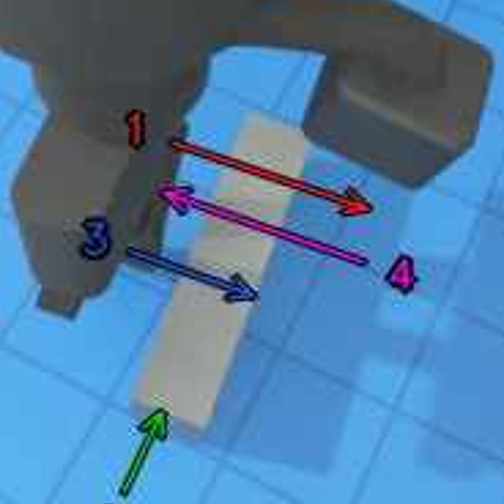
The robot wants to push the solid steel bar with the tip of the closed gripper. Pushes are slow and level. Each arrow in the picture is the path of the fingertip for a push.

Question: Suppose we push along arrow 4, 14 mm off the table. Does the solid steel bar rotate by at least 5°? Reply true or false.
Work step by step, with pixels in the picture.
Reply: The push goes from (364, 262) to (165, 193).
In the picture, it goes mostly left.
The center of mass is at (226, 272).
The push's line passes above the center of mass.
Pushing left, above the center of mass, turns it counterclockwise.
Answer: true
